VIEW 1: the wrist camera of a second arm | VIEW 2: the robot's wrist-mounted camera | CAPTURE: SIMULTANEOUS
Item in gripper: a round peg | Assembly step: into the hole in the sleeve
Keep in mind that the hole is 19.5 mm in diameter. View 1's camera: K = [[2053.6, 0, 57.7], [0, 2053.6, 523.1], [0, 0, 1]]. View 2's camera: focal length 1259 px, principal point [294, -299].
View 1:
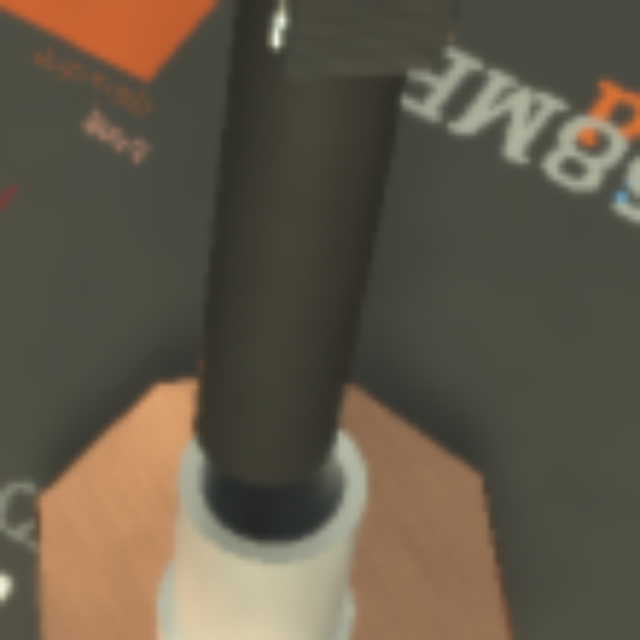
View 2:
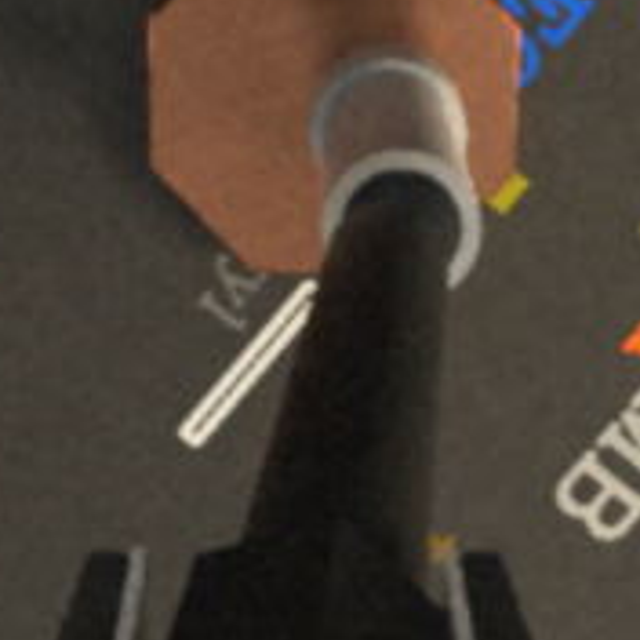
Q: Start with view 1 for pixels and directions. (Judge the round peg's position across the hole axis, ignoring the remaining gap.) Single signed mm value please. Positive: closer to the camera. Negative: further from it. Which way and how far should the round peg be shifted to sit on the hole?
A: 2.4

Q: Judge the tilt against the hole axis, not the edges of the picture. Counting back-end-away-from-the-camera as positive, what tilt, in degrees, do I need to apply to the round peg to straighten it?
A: -8 degrees

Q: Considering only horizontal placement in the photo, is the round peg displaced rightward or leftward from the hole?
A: It's displaced leftward.

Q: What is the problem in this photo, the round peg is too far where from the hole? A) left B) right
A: A

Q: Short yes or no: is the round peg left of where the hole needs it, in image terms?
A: Yes
